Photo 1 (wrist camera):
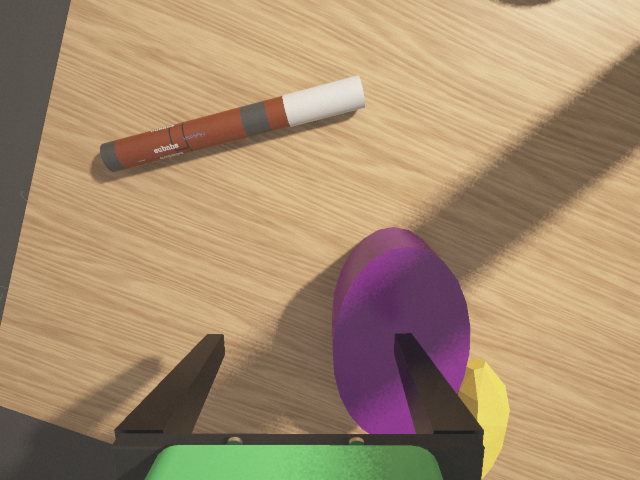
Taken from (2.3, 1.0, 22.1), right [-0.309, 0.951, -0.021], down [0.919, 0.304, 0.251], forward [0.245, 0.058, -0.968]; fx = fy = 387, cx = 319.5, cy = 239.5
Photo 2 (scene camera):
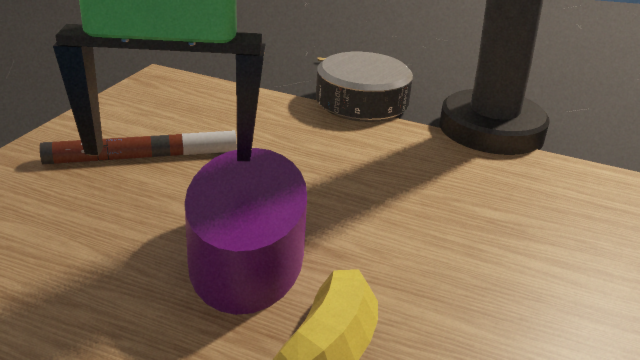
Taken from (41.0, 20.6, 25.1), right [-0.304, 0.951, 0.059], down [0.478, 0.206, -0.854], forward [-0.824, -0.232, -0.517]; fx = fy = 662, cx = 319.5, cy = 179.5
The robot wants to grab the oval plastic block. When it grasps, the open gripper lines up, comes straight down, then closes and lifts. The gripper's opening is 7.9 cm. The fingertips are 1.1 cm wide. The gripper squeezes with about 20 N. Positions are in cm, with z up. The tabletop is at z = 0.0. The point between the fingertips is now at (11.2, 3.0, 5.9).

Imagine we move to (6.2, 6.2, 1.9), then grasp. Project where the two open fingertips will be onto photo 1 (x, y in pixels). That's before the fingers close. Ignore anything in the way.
(323, 243) and (471, 241)

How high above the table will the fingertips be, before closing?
1.9 cm

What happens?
It slips out as the fingers close.
